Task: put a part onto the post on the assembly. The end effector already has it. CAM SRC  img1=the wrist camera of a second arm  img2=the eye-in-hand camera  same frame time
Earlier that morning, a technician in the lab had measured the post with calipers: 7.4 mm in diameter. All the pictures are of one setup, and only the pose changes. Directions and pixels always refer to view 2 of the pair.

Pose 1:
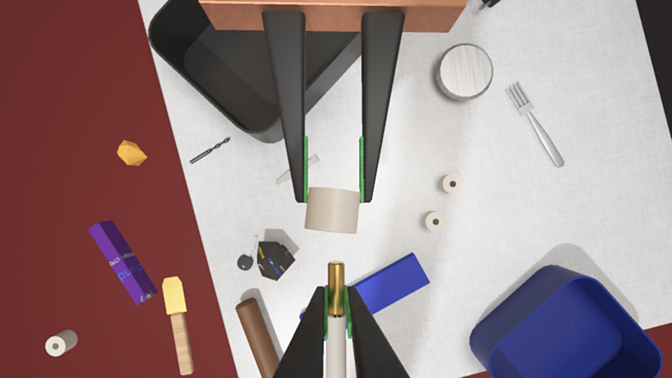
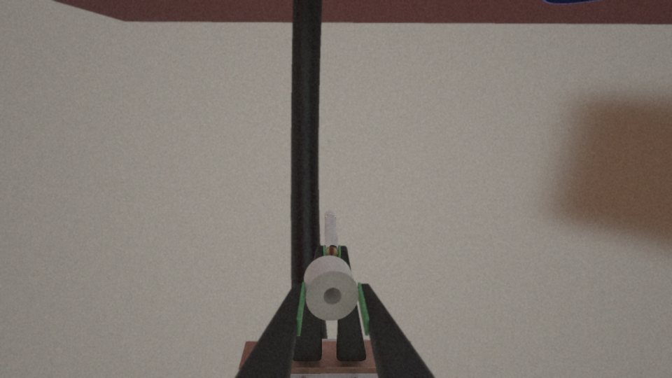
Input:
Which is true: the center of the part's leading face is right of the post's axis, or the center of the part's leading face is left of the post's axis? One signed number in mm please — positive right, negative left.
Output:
-2.4
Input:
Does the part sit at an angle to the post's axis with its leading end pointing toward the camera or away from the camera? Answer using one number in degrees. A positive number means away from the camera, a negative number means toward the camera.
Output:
3.5

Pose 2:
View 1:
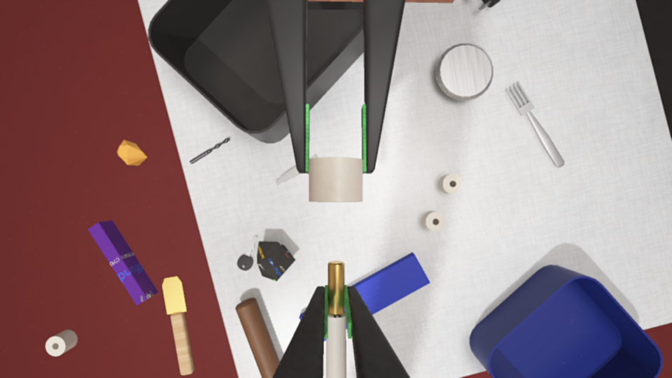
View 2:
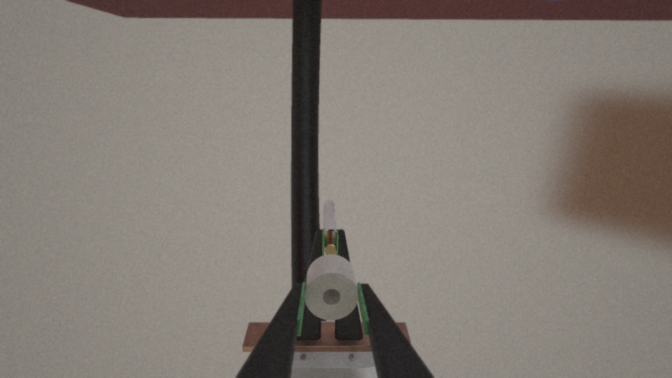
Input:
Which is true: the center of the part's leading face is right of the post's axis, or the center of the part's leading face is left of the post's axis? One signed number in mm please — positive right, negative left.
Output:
-0.3
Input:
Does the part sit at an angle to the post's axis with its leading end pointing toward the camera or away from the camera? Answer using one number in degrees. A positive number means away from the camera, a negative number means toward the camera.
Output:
-0.1

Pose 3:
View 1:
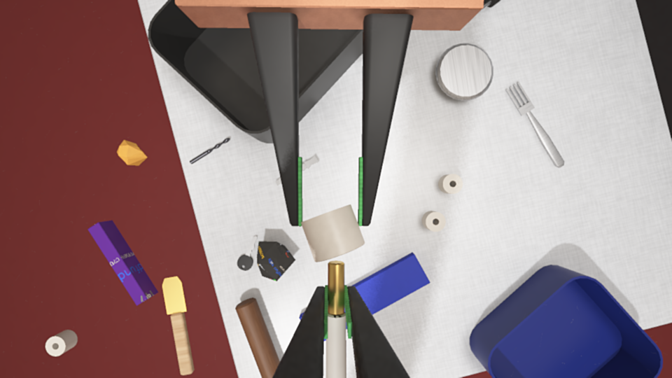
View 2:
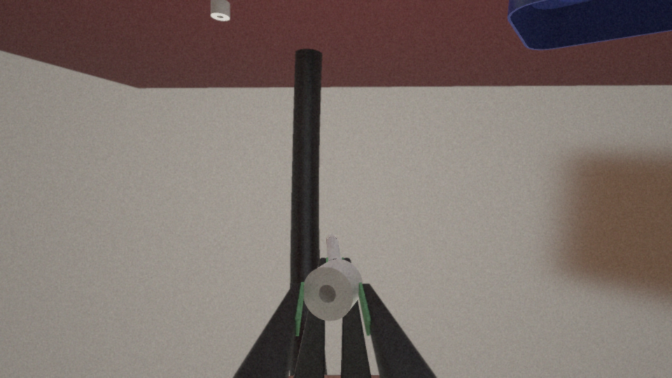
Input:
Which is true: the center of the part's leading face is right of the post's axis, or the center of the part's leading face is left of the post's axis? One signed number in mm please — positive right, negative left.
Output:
1.7
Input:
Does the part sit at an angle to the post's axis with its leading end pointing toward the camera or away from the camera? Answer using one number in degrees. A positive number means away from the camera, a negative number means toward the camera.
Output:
6.6
